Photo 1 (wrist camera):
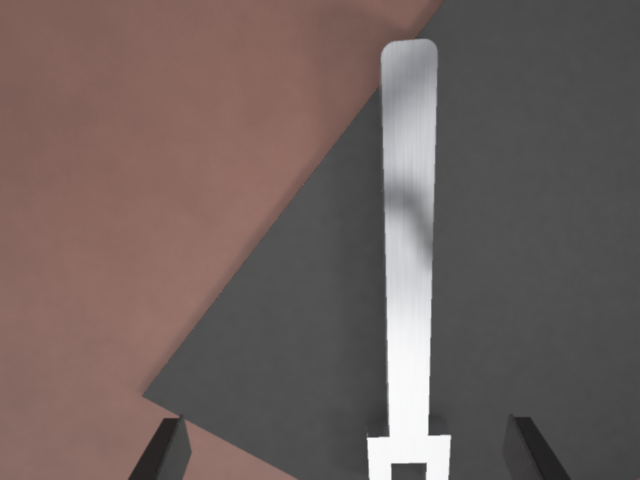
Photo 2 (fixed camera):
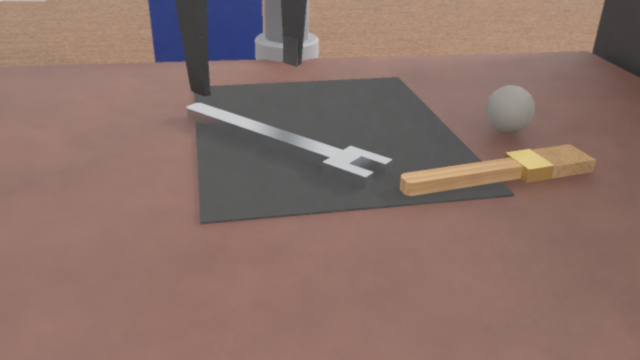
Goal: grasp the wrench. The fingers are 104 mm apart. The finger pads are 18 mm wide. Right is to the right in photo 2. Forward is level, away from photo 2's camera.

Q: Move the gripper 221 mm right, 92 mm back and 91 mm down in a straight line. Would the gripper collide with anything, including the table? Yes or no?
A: Yes
